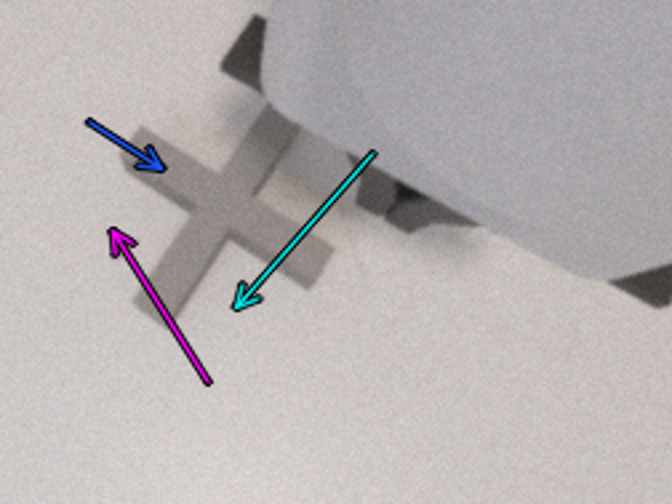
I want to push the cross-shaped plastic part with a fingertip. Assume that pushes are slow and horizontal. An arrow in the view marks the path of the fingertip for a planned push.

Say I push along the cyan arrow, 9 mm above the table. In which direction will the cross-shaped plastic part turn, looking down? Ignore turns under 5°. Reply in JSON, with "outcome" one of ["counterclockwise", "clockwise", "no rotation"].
{"outcome": "clockwise"}
